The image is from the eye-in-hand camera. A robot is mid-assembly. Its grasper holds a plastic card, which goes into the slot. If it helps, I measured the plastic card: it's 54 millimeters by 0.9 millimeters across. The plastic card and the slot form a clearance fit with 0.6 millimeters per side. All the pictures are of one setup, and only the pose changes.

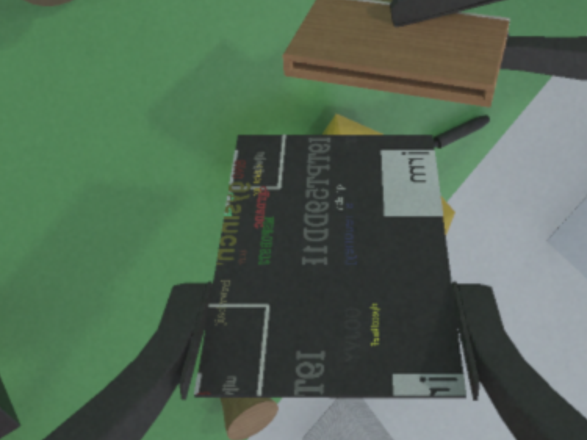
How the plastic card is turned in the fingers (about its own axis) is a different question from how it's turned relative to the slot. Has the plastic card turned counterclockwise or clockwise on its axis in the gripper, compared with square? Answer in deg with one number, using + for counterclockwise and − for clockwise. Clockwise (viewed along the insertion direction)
0
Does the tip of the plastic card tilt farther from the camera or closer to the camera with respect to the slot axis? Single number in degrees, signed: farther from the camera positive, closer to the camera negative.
6
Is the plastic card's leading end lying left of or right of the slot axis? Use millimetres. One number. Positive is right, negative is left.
-6.7
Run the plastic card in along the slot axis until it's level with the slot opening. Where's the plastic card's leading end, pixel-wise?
(351, 100)

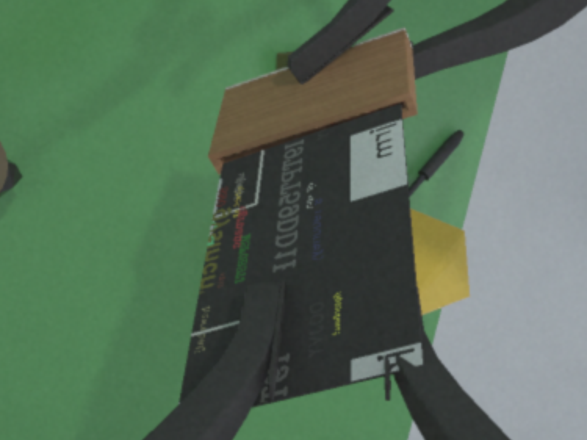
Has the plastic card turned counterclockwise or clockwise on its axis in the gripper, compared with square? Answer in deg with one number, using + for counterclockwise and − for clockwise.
22
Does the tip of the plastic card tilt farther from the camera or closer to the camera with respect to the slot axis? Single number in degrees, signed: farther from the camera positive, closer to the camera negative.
-2
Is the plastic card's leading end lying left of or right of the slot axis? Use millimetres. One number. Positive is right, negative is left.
-0.2
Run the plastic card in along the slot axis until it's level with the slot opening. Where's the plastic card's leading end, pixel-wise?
(309, 134)

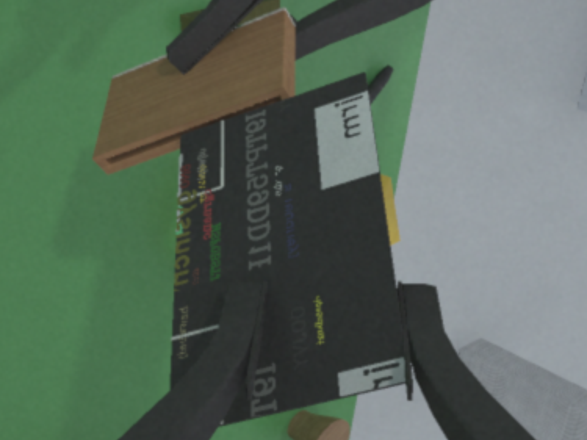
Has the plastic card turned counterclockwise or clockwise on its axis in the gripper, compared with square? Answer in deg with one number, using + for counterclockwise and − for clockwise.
21
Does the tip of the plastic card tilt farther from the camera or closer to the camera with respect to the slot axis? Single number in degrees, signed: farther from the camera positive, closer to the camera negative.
-5
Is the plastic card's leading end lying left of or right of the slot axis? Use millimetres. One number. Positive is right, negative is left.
20.5
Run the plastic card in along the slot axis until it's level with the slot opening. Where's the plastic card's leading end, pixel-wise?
(270, 102)
